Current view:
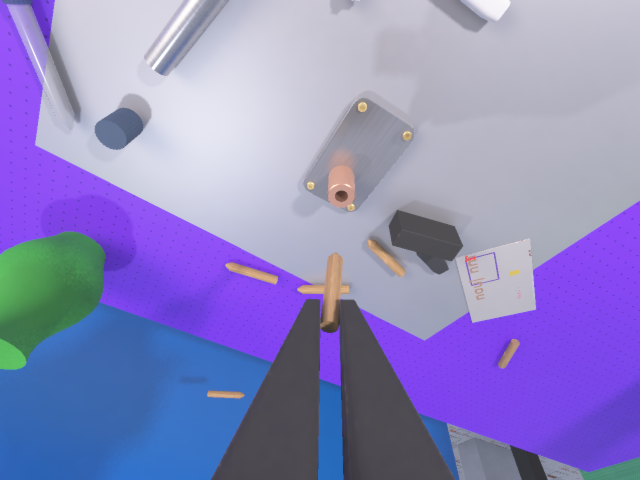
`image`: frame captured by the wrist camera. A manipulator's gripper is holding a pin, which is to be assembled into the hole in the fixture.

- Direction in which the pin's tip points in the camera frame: [0.09, -0.62, 0.78]
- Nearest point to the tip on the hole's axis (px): [341, 249]
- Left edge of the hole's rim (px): [334, 196]
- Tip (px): [335, 254]
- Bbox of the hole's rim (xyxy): [334, 190, 348, 201]
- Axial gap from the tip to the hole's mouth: 49.7 mm
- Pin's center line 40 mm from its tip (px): [329, 318]
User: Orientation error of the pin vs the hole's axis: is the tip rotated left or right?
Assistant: Right
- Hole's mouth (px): [341, 196]
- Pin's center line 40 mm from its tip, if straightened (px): [334, 319]
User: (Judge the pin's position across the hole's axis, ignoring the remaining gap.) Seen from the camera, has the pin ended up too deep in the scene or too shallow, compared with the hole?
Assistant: Too deep
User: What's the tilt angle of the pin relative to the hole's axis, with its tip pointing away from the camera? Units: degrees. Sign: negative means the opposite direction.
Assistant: 1
